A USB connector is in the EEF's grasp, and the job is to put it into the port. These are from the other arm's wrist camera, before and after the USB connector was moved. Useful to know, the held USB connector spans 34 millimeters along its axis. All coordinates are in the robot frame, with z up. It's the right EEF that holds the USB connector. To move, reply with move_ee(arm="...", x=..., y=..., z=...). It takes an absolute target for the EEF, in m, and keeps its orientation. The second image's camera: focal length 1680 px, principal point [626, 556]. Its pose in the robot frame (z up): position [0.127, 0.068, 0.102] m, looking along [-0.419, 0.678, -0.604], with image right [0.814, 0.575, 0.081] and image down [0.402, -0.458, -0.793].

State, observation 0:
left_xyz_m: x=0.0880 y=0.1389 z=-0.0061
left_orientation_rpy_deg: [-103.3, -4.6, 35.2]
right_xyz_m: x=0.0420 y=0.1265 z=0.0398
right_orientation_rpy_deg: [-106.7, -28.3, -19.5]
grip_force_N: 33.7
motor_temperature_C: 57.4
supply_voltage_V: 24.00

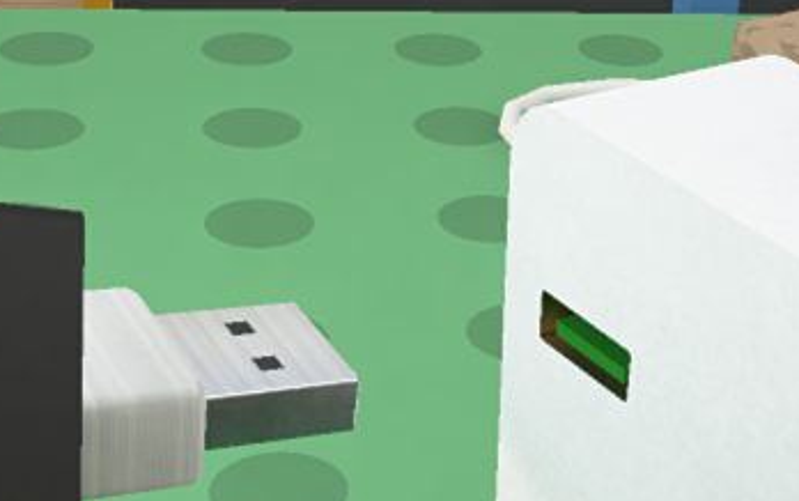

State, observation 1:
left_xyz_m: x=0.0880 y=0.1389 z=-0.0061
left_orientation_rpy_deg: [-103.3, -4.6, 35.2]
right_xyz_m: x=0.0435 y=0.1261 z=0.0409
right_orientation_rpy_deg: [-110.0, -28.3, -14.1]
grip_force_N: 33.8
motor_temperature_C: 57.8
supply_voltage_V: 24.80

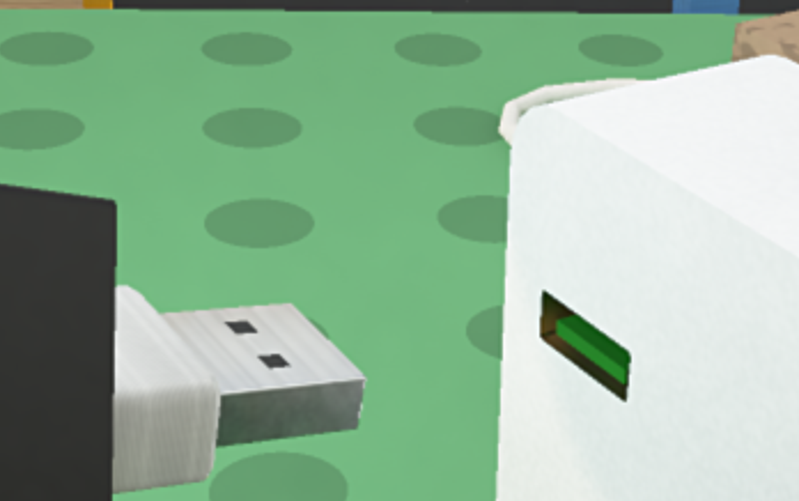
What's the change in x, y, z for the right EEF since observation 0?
x=0.0015 y=-0.0004 z=0.0011
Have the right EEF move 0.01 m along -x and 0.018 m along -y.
move_ee(arm="right", x=0.0335, y=0.1081, z=0.0409)
